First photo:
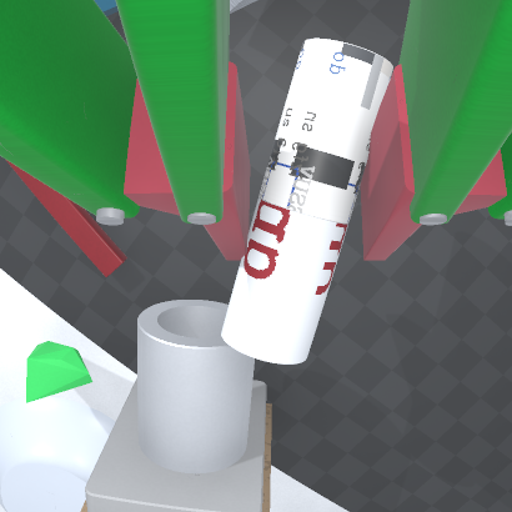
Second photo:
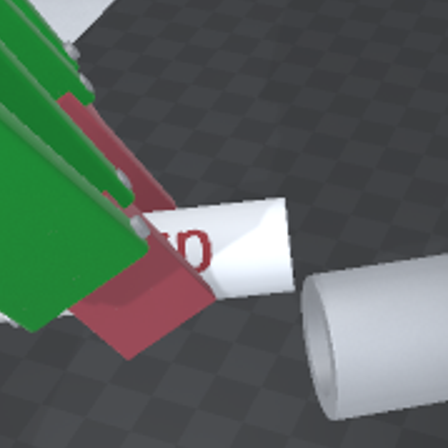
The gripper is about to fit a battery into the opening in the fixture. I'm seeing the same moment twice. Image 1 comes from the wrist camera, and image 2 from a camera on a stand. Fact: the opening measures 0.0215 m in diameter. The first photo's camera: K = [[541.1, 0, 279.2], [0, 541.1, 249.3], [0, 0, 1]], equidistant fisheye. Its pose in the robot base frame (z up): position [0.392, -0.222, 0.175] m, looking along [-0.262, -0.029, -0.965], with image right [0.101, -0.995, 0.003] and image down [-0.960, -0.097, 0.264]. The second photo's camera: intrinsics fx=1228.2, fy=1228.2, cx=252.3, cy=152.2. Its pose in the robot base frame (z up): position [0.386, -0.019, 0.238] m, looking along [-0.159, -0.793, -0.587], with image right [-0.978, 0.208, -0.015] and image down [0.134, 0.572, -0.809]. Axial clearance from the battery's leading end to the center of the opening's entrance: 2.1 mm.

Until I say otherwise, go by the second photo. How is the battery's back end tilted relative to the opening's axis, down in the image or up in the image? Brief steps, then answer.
Tip at (291, 243)
20 mm back along its center line: (202, 253)
If it were straight, that would be at (203, 257)
The difference has a component of 4.3 px up in the image
At about 4.49 px/mm, that's 4.3 / 4.49 = 1.0 mm
Its back end leans asin(1.0 / 20) = 3° that way, so its tip points down in the image
=> up
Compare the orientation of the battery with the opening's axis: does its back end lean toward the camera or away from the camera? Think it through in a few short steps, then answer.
If it were straight, the battery would be seen about 80° from end-on
It's seen about 91° from end-on
Its back end leans 91 - 80 = 11° away from the camera, so its tip points toward the camera
=> away
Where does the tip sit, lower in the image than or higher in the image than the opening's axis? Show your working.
Tip at (291, 243), opening at (318, 347)
Gap along the axis ≈ 2.1 mm
Pushed straight in, it lands at (300, 242)
Its miss has a component of 106.6 px up in the image
Scale that way ≈ 4.53 px/mm
Offset = 106.6 / 4.53 = 23.5 mm
=> higher
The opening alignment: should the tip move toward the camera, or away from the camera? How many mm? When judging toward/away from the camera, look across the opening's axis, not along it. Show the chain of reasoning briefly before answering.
The second photo: tip at (291, 243), opening at (318, 347)
The first photo: tip at (263, 345), opening at (197, 320)
Let g be the gap along the axis, d the offset away from the second photo's camera, and s the offset downward in the second photo
s ≈ -23.5 mm
In the second photo it looks 2.2 mm out along the axis: 0.98 g + 0.19 d + 0.01 s = 2.2
In the first photo it looks 15.8 mm across the axis (right is positive): 0.8 d - 0.6 s = 15.8
Solving: g = 2.1 mm, d = 2.1 mm
=> toward, 2.1 mm
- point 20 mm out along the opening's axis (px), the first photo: (201, 248)
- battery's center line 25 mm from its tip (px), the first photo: (293, 244)
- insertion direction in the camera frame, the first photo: [-0.10, 0.96, 0.26]
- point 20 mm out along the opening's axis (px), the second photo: (229, 362)
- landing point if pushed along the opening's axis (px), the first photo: (263, 353)
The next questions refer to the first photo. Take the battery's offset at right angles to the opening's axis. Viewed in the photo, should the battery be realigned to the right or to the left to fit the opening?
Left
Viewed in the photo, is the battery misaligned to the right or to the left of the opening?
Right
